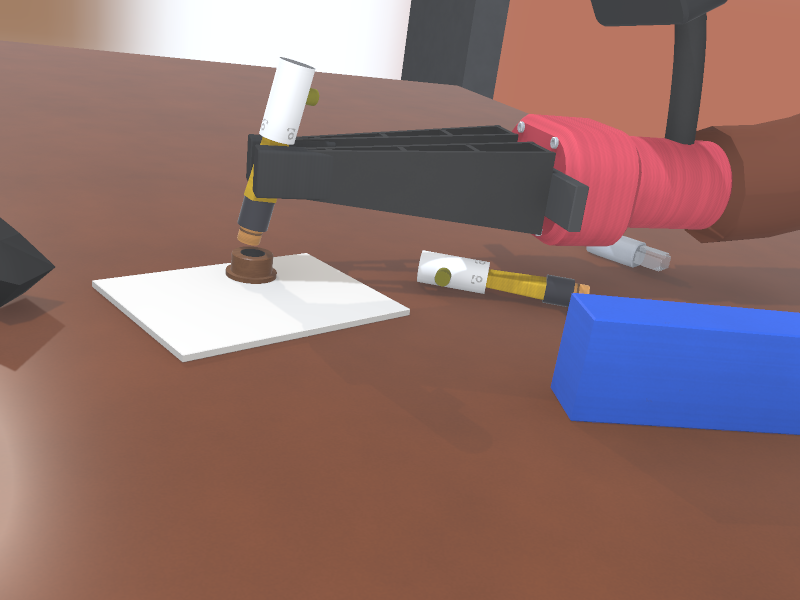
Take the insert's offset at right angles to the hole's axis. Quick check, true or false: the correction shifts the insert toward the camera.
True
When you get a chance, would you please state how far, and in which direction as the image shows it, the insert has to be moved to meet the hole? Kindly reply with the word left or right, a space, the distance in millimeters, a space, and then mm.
right 2.2 mm
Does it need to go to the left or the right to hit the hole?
right
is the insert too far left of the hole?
yes
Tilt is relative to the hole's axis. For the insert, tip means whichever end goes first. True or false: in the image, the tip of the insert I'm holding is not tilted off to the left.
False
